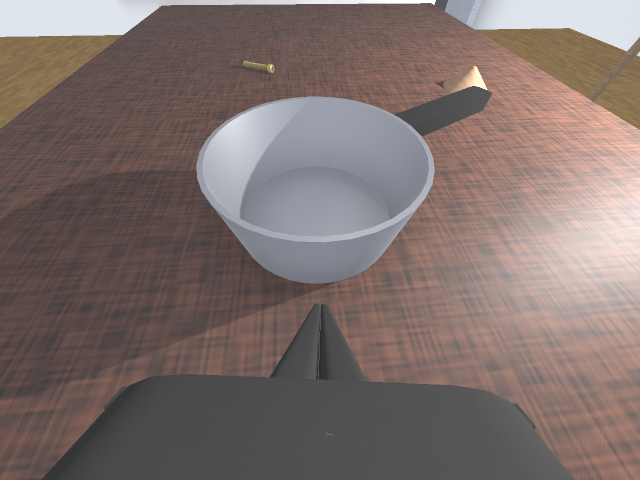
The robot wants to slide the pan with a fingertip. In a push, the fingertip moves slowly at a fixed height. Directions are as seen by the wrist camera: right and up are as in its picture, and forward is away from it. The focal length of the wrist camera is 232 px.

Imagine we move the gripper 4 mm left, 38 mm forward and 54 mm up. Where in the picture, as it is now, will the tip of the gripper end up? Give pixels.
(314, 206)

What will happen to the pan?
It slides along with almost no turn.

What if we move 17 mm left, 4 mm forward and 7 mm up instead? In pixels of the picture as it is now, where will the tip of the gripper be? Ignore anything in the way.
(282, 300)

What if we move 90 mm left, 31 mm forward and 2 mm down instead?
(160, 304)

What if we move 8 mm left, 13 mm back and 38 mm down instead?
(299, 434)
